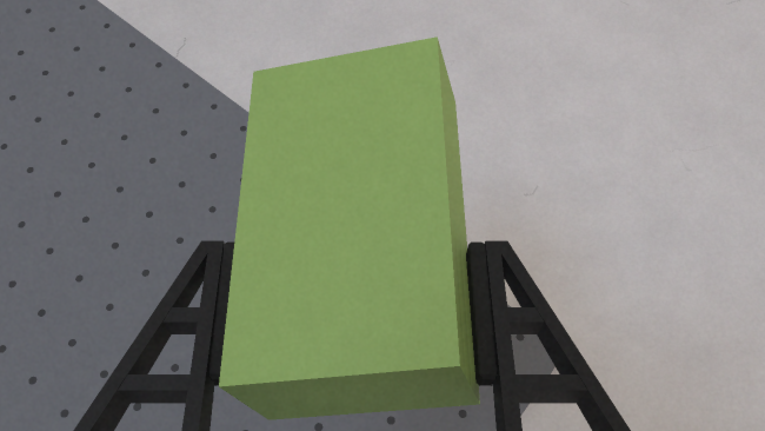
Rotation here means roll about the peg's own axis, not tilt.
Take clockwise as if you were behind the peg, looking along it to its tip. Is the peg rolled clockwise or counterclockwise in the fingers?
Counterclockwise

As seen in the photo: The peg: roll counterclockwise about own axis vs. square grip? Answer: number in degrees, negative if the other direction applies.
15
